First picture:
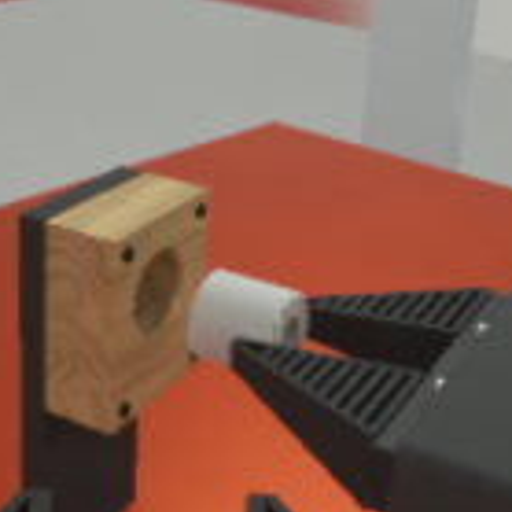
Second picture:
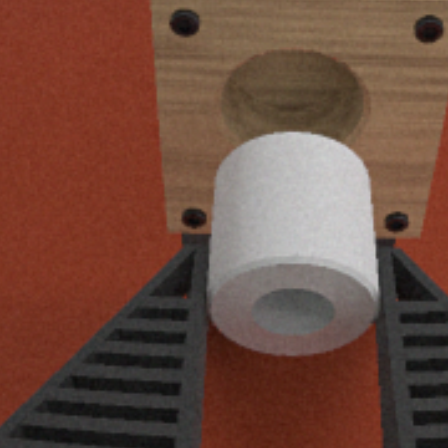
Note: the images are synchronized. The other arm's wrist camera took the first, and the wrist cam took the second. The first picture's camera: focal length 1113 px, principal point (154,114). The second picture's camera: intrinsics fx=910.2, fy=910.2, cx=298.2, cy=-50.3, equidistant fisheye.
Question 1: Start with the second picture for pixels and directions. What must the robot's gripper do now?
Shift the held insert 1.5 mm to the near side. Then guide it straight in.
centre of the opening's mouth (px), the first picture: (159,293)
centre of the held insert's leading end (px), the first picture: (210,313)
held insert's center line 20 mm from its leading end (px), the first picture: (273,333)
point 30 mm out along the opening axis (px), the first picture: (250,321)
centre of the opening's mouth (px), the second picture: (292,110)
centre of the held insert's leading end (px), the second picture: (292,187)
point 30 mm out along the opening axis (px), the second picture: (293,242)
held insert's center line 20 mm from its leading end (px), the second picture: (292,285)
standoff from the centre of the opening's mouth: 17.1 mm
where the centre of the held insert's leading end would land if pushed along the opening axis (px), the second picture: (291,116)
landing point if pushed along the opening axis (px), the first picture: (159,298)
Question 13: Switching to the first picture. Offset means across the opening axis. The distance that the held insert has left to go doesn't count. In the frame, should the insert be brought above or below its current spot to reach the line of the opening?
Above
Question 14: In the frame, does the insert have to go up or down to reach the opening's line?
It has to go up in the frame.
